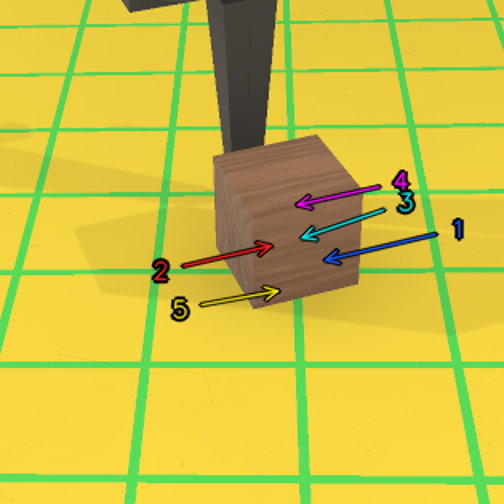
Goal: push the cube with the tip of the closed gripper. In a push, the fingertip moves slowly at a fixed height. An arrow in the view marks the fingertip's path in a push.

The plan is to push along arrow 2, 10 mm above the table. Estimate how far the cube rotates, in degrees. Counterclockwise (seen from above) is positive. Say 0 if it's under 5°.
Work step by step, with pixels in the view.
The push goes from (183, 266) to (270, 246).
In the view, it goes mostly right.
The center of mass is at (285, 220). Projected to the push's height, it's at (285, 243).
The push's line passes through the center of mass.
Pushing right, through the center of mass, slides it with almost no turn.
Answer: 0
